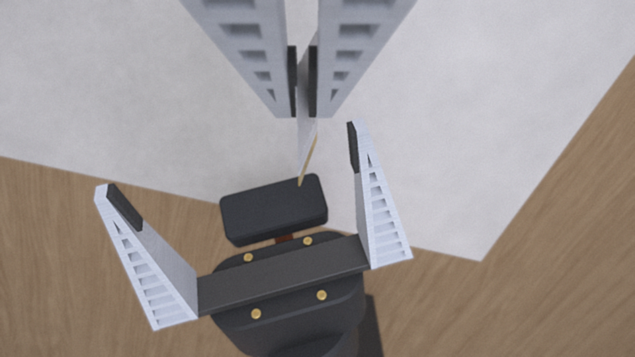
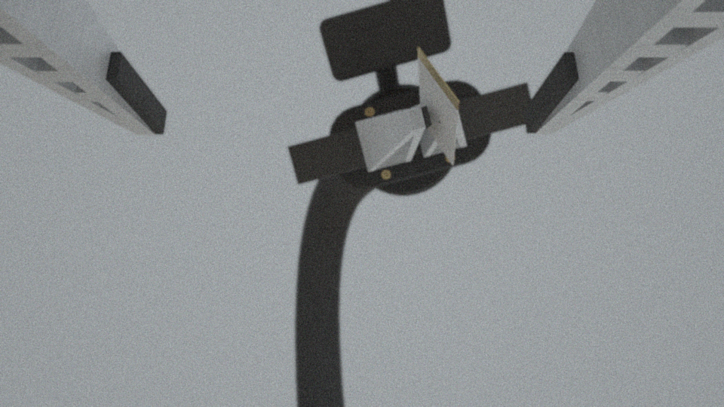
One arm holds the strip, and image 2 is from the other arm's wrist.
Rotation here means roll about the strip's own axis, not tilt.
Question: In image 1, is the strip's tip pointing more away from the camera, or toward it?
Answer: Away

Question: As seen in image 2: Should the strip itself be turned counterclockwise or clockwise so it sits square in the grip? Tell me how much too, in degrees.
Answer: 14° clockwise
